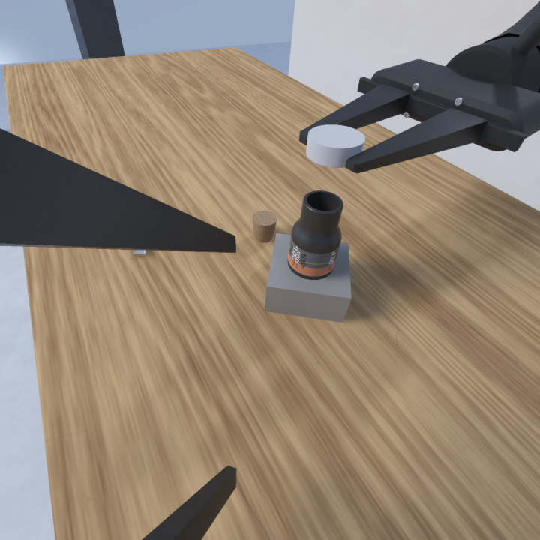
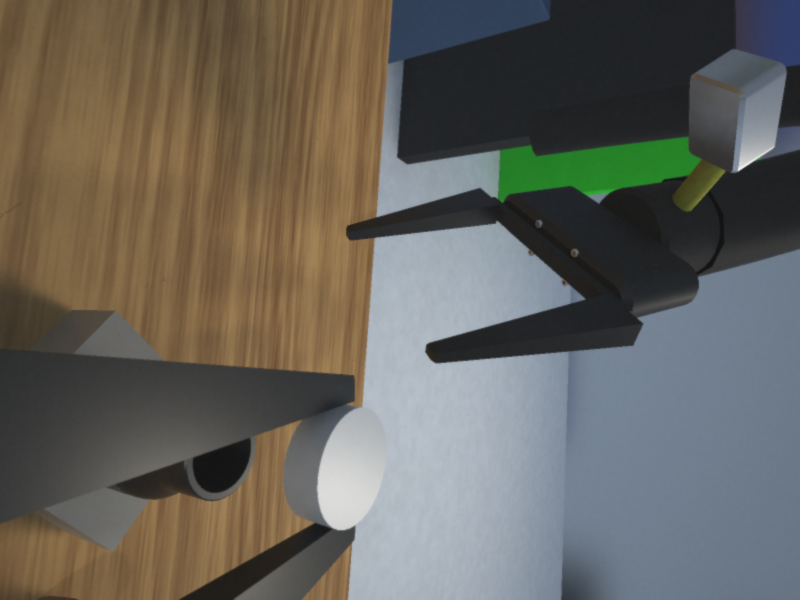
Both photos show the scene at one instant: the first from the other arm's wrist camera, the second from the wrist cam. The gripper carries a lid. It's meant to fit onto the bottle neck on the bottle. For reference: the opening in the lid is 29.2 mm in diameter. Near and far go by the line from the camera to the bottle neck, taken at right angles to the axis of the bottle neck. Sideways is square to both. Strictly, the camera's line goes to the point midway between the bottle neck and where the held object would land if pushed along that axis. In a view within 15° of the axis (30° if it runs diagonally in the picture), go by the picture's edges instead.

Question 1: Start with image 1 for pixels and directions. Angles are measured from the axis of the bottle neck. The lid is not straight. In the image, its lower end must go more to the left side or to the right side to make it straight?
left

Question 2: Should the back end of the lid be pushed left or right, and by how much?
Right, 2.1°

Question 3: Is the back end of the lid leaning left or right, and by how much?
Left, 2.1°

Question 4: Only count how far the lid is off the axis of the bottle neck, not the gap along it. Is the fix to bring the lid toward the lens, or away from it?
Away from the lens, 5 mm.
